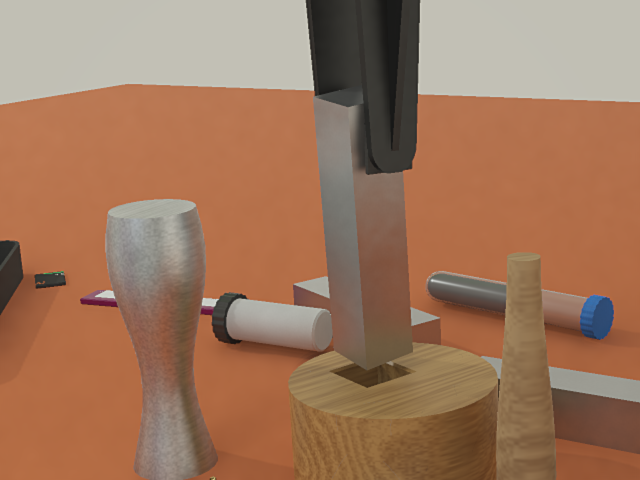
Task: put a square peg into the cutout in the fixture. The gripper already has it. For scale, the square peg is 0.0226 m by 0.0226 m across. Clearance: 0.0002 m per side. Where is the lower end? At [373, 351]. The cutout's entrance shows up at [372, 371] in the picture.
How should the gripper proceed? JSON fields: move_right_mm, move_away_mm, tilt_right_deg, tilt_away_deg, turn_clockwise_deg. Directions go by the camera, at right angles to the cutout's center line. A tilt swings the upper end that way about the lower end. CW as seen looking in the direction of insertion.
{"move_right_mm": -0.7, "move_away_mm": -3.7, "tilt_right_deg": 1, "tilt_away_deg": 7, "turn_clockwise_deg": -3}
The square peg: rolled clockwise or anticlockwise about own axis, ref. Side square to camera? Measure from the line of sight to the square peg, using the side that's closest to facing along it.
Anticlockwise
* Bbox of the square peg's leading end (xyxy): [334, 333, 413, 370]
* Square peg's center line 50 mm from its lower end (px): [365, 234]
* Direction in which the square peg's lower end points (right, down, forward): [0.08, 0.93, 0.37]
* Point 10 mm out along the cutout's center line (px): [371, 347]
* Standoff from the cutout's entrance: 7.0 mm
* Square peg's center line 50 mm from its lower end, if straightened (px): [367, 229]
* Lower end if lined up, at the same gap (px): [371, 354]
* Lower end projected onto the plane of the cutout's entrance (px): [374, 367]
